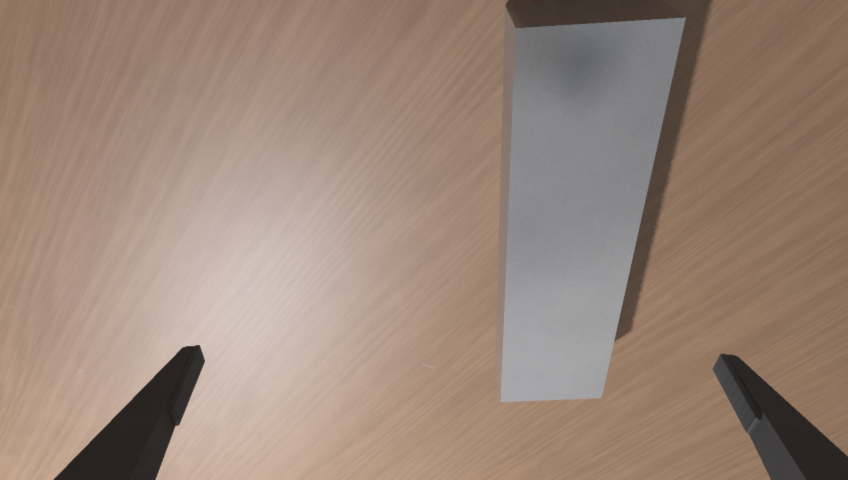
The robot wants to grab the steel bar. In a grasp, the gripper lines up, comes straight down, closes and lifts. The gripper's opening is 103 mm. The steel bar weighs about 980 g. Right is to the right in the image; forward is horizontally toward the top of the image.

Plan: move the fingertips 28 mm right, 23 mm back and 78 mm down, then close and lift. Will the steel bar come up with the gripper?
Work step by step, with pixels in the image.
Open fingertips: (376, 220) and (678, 226)
Their height above the table: 6 mm
Way in: clear.
The fingers overlap it by 14 mm from their tips.
Width at the pads: 41 mm
Once gripped, the pads press on it about 5° from head-on.
Weight: about 980 g
Center of mass: (562, 239), 4 mm horizontally from the middle of where it's gripped
The pads can hold that.
Answer: Yes

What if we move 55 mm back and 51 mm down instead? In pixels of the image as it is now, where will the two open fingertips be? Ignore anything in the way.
(292, 345) and (598, 350)

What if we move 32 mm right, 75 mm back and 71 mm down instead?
(393, 339) and (658, 344)
